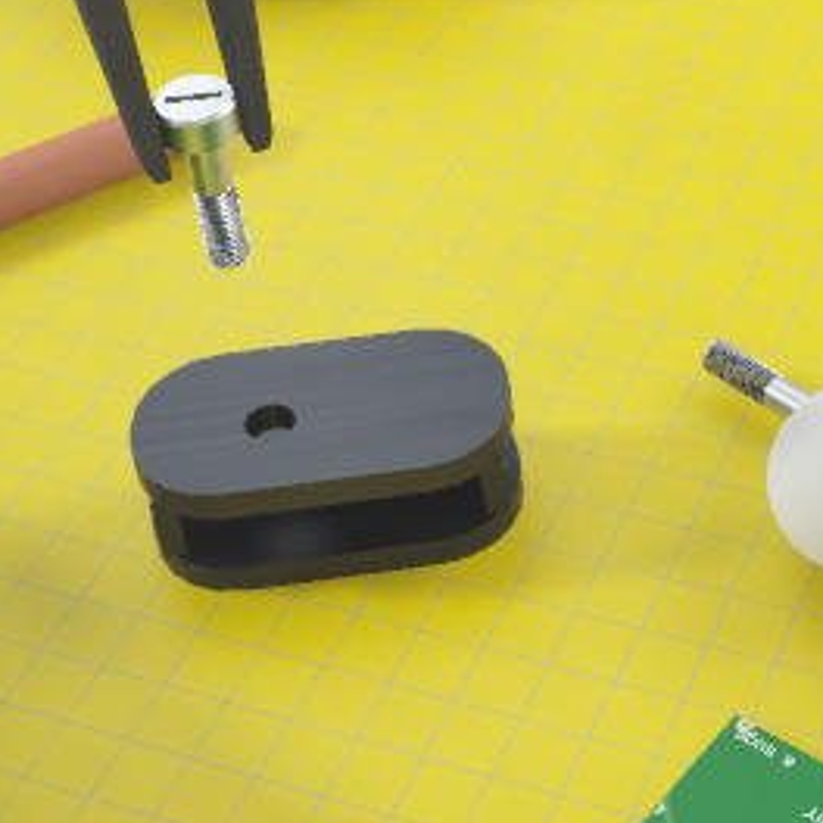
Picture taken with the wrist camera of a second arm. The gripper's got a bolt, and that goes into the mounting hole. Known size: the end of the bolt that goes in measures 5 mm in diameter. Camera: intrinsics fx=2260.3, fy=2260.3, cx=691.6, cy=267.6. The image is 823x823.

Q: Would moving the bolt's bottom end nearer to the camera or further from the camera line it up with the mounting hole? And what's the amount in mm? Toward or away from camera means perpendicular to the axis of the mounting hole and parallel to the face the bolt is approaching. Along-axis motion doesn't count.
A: 0.8 mm nearer
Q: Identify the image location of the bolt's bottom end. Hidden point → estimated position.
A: [230, 257]
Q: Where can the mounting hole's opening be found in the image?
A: [269, 422]
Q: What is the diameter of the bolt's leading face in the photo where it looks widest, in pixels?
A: 42
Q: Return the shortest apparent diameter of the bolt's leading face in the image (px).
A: 26
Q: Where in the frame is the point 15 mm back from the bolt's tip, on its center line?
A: [207, 156]
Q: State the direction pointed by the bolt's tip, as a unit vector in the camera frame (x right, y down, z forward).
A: [0.04, 0.76, 0.65]
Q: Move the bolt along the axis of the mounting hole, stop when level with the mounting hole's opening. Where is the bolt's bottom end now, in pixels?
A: [267, 418]
